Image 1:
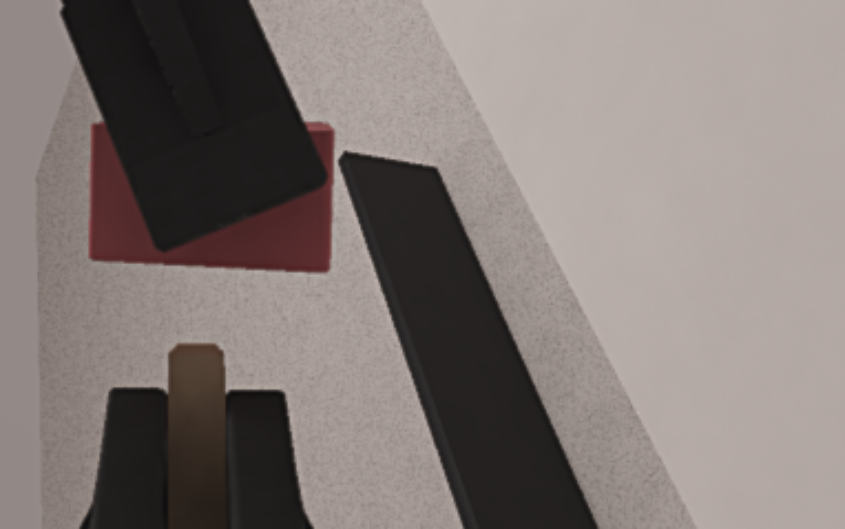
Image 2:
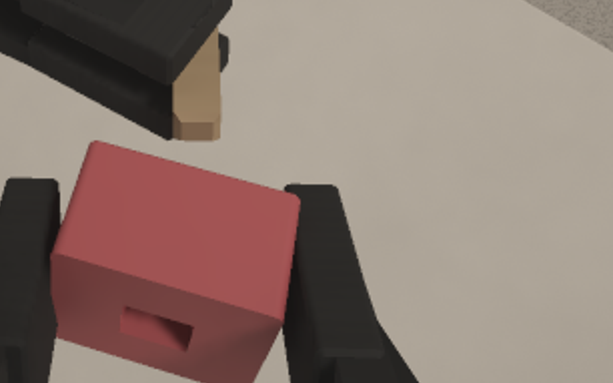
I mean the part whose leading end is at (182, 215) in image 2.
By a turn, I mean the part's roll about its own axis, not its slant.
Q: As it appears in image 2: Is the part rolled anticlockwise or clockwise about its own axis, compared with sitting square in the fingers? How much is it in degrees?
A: clockwise, 5°

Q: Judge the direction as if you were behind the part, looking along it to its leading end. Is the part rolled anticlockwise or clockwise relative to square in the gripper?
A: clockwise

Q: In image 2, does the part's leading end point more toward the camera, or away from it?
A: away

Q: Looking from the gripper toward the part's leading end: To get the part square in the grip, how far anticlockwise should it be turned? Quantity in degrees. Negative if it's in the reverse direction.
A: 5

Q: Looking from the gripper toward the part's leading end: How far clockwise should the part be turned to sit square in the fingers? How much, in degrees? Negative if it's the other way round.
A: -5
